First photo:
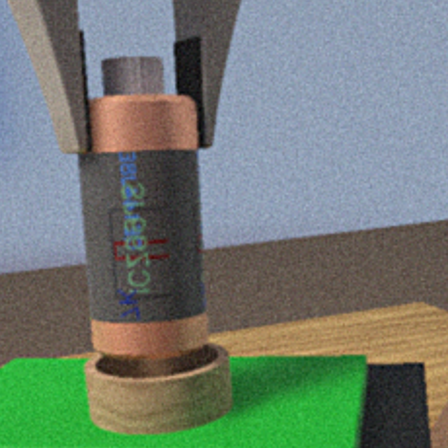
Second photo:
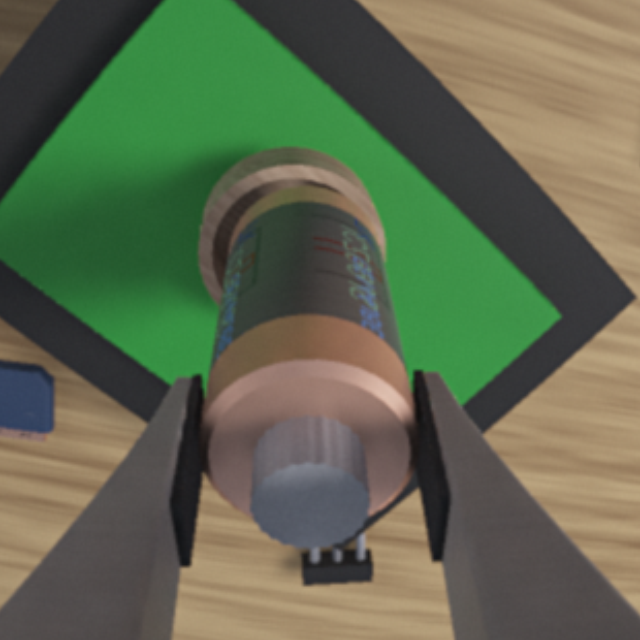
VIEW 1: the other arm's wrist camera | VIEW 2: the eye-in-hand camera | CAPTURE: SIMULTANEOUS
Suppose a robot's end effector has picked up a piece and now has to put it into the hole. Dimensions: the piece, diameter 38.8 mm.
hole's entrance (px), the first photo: (157, 359)
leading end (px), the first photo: (151, 348)
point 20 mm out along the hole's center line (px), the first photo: (151, 302)
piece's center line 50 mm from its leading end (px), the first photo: (141, 198)
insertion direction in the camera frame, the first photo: [0.07, 0.95, 0.30]
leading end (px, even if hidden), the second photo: (305, 253)
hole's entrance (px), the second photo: (292, 255)
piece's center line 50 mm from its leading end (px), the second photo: (307, 360)
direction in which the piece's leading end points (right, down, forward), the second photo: [0.00, -0.52, 0.86]
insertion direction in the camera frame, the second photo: [-0.06, -0.47, 0.88]
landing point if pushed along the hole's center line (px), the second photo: (303, 246)
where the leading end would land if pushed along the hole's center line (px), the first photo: (152, 362)
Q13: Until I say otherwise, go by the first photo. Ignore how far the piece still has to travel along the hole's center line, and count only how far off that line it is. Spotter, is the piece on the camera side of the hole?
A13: Yes
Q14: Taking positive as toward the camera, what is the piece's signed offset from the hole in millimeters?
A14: +3.6 mm
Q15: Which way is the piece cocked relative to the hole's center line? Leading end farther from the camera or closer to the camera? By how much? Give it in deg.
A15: closer, 4 degrees
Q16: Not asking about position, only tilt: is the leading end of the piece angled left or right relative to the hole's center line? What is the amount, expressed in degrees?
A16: left, 2 degrees
